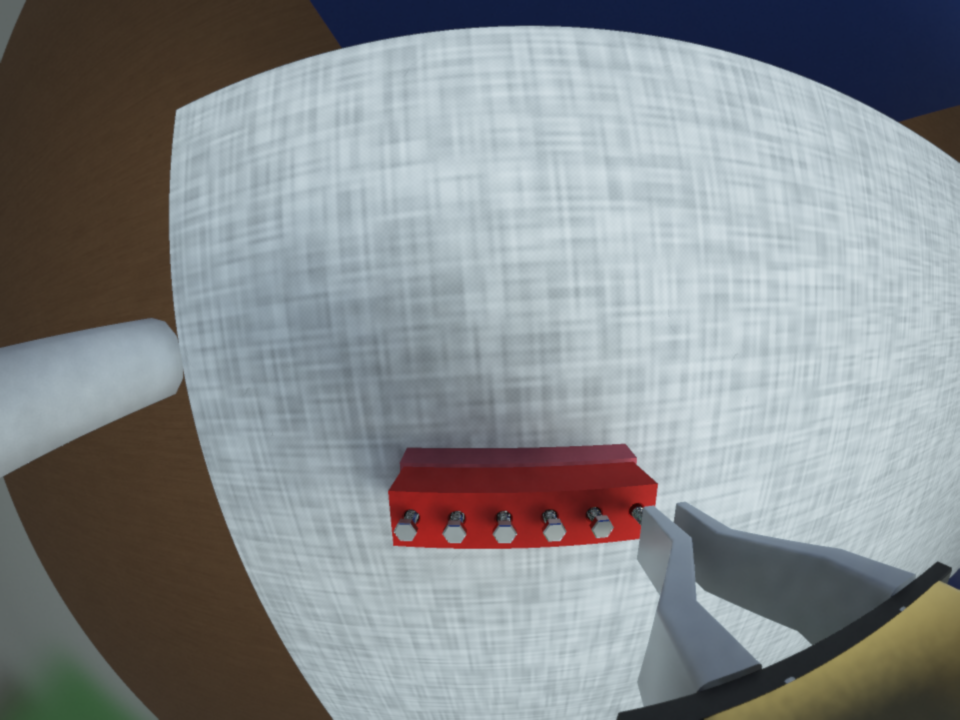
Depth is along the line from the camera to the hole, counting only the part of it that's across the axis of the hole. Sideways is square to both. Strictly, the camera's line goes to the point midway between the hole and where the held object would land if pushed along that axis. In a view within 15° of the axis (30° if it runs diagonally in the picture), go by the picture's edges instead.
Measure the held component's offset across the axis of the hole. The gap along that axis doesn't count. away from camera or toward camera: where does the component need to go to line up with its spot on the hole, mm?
away from camera, 3.3 mm
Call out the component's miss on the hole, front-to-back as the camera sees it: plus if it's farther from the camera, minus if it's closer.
-3.3 mm
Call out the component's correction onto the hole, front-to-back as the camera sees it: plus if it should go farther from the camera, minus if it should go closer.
+3.3 mm
